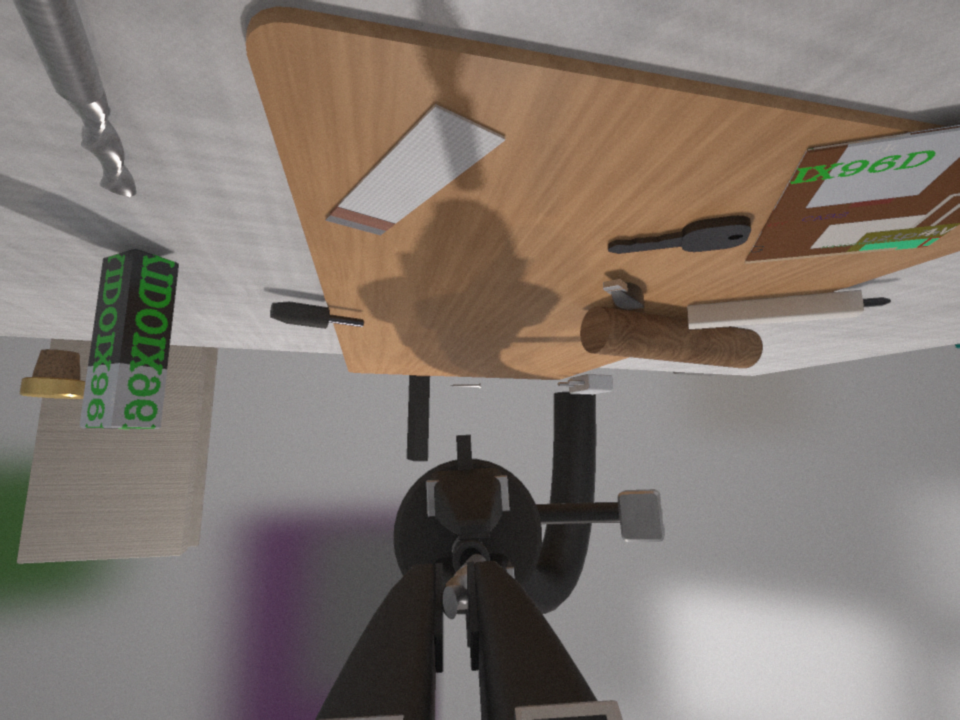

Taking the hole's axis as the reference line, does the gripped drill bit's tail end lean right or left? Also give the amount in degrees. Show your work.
Leading end at (477, 564)
50 mm back along its center line: (460, 587)
If it were straight, that would be at (487, 589)
The difference has a component of 26.4 px left
At about 3.78 px/mm, that's 26.4 / 3.78 = 7.0 mm
Its tail end leans asin(7.0 / 50) = 8° that way, so its leading end points right
So: 8° left

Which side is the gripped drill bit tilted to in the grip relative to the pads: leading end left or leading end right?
right
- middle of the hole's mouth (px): (471, 560)
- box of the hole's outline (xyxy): [459, 547, 483, 573]
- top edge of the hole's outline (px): (471, 547)
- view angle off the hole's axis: 7°
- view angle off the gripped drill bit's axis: 8°
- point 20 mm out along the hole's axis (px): (473, 567)
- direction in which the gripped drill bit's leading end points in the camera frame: [0.08, 0.27, 0.96]
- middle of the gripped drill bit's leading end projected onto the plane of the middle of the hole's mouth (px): (475, 560)
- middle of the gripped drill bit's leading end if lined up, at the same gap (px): (472, 564)
